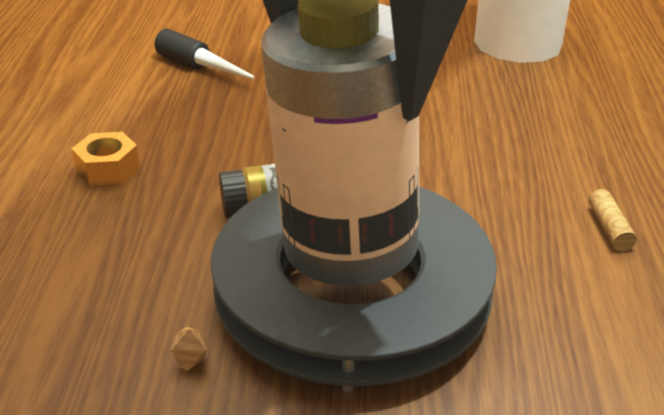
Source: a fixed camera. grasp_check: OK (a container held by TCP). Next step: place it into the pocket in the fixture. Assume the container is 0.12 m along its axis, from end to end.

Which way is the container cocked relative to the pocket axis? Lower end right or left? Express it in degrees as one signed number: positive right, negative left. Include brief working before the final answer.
Lower end at (351, 244)
50 mm back along its center line: (346, 154)
If it were straight, that would be at (353, 153)
The difference has a component of 7.5 px left
At about 2.31 px/mm, that's 7.5 / 2.31 = 3.2 mm
Its top leans asin(3.2 / 50) = 4° that way, so its lower end points right
Answer: 4

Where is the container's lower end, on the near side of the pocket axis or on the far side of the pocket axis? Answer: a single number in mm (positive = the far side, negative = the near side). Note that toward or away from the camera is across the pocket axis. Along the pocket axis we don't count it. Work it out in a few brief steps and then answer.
Lower end at (351, 244), pocket at (350, 254)
Gap along the axis ≈ 7.1 mm
Pushed straight in, it lands at (351, 256)
Its miss has a component of 1.6 px to the near side
Scale that way ≈ 1.34 px/mm
Offset = 1.6 / 1.34 = 1.2 mm
Answer: -1.2

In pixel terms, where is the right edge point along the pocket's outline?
(421, 256)

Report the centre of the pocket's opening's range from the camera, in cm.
41.2 cm
